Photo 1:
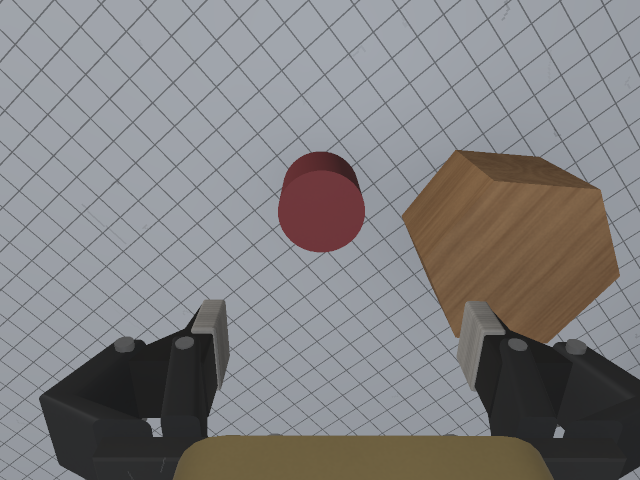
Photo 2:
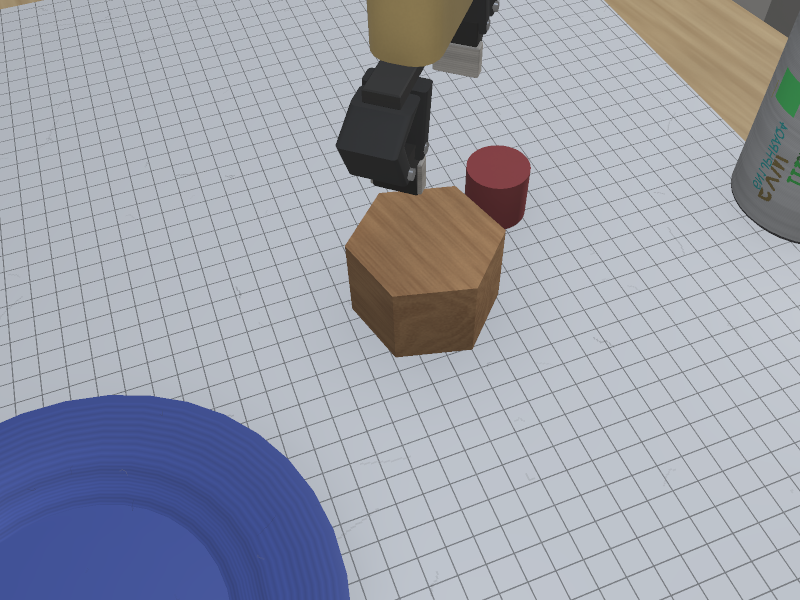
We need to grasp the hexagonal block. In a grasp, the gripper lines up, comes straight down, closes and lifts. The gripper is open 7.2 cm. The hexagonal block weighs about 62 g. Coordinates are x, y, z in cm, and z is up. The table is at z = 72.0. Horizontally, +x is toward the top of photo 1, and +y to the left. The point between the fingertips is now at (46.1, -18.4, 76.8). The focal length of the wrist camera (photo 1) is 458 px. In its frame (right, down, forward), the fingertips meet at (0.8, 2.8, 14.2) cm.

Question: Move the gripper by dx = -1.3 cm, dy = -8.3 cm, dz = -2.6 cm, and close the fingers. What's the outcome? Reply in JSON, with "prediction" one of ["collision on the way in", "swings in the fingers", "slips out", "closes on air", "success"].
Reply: {"prediction": "collision on the way in"}

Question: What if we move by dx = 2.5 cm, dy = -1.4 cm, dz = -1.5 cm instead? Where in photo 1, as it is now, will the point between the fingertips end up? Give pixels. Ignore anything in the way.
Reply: (386, 235)

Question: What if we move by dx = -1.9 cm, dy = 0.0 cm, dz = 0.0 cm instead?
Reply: (343, 377)

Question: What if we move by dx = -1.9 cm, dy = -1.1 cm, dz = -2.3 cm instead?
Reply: (369, 336)

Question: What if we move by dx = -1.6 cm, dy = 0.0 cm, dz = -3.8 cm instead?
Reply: (338, 306)
